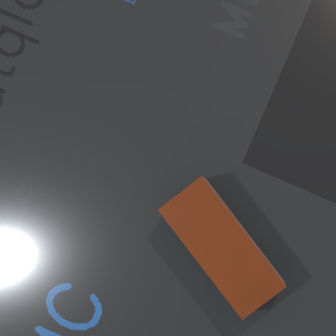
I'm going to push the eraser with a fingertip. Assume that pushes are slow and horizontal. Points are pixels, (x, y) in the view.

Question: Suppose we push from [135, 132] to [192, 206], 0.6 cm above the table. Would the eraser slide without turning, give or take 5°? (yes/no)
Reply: yes

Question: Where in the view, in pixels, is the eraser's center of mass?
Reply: [223, 246]

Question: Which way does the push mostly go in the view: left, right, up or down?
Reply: down
